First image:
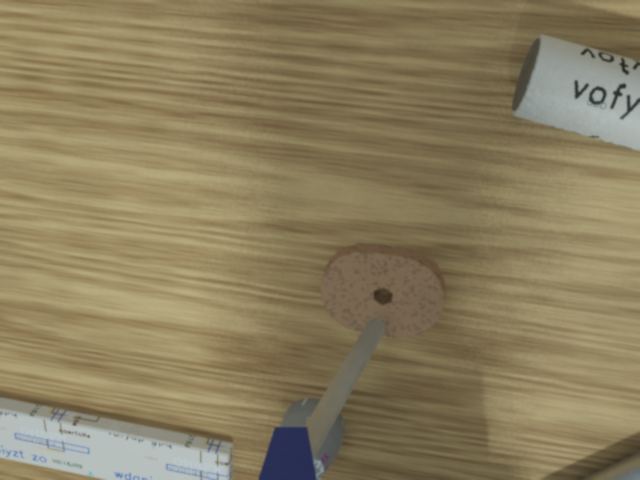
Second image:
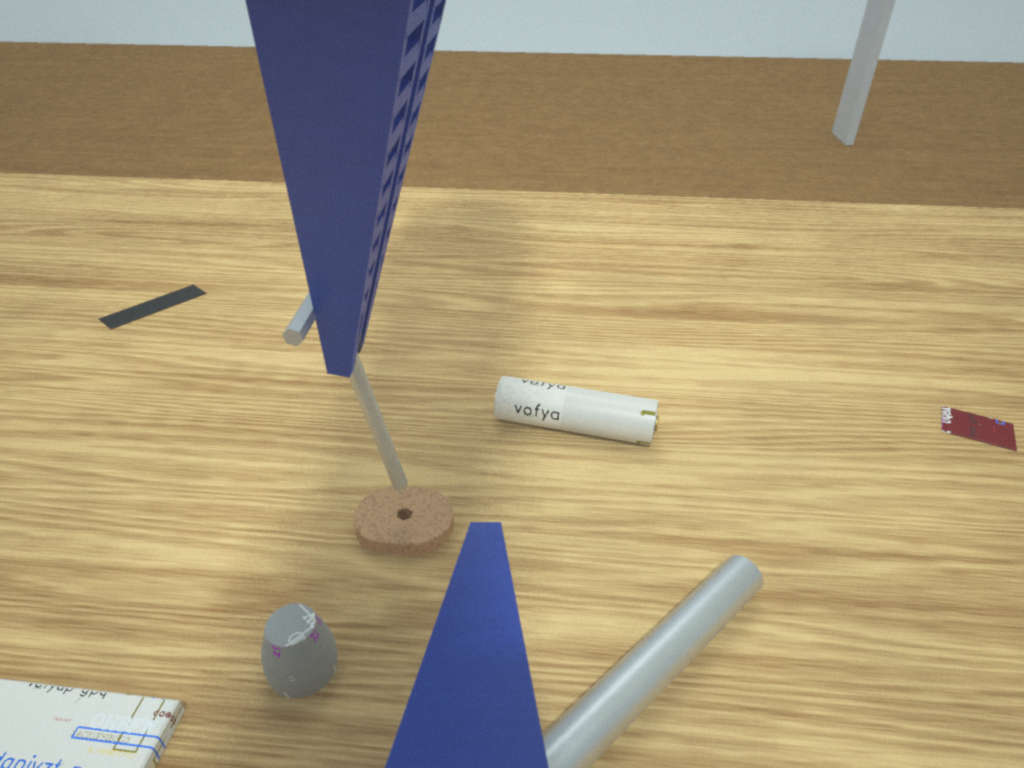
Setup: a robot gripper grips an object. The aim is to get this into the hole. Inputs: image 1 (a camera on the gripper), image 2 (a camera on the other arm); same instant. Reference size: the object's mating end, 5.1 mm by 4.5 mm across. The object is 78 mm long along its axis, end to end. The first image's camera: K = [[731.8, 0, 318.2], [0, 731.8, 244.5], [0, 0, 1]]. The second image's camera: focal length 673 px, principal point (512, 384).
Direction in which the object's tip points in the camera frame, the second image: [0.19, 0.81, 0.56]
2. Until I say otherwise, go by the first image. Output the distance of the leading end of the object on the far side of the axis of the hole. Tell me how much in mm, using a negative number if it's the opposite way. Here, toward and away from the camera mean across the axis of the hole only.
0.0
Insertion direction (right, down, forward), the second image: [0.00, 0.81, 0.59]
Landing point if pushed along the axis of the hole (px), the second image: (404, 513)
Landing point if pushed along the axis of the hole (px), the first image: (382, 297)
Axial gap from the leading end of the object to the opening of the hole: 13.2 mm
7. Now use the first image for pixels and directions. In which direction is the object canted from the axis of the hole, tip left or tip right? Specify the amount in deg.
Right, 11°
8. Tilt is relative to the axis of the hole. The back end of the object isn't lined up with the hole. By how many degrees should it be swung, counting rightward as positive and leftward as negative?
+11°
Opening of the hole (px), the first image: (382, 297)
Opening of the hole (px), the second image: (404, 513)
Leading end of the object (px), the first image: (377, 325)
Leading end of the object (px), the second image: (401, 486)
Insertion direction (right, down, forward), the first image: [0.19, -0.48, 0.86]
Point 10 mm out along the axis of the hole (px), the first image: (378, 317)
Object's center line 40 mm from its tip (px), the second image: (363, 390)
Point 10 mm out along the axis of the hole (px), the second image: (401, 492)
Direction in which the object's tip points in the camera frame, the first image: [0.38, -0.45, 0.81]
